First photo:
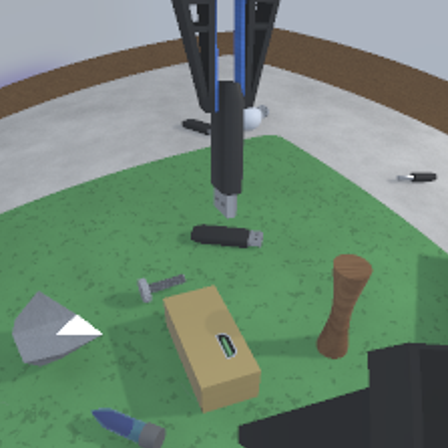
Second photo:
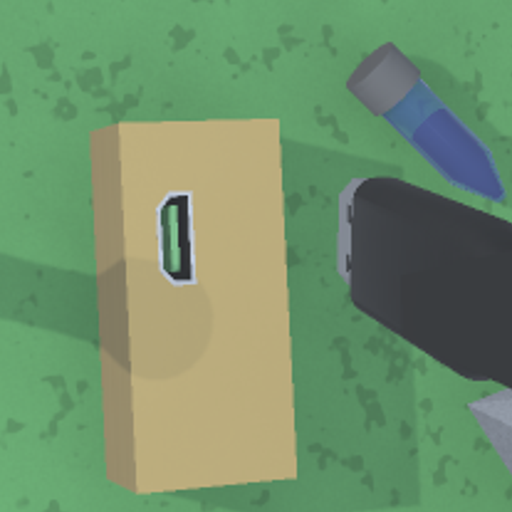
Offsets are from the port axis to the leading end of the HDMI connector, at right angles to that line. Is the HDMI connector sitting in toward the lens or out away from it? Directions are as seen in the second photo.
out
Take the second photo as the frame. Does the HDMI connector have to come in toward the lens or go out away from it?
in
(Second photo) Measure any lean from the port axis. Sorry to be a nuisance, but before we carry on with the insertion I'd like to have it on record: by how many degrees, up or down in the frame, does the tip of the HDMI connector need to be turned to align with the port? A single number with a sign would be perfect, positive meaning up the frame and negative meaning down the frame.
-10°
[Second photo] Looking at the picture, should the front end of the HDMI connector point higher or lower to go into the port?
lower
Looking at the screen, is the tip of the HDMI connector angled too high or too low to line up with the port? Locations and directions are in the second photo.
Too high
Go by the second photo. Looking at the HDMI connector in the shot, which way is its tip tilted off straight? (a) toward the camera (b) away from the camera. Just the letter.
b
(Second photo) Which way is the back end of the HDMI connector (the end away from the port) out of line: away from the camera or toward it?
Toward it
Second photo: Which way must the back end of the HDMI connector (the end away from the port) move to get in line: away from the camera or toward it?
Away from the camera
